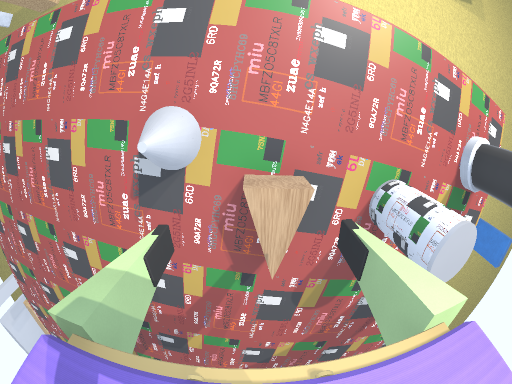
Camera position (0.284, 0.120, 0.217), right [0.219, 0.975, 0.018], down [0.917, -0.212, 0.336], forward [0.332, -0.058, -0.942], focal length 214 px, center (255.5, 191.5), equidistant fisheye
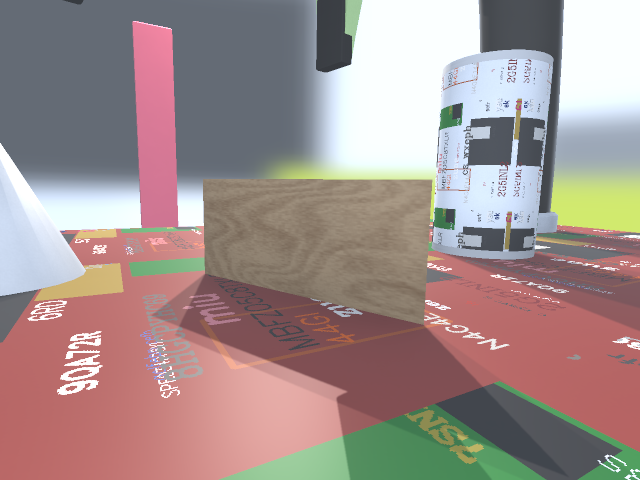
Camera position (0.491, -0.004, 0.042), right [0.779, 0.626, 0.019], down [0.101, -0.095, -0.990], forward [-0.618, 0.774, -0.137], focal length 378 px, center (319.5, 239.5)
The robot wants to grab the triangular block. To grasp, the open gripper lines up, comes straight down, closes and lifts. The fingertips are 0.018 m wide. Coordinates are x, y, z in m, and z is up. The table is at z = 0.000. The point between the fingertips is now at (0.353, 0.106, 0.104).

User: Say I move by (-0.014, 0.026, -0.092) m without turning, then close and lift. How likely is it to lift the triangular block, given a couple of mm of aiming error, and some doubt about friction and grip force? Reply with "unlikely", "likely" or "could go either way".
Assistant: could go either way

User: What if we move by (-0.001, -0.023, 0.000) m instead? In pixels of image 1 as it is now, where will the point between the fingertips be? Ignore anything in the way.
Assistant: (220, 243)

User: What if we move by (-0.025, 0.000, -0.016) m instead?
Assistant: (246, 192)
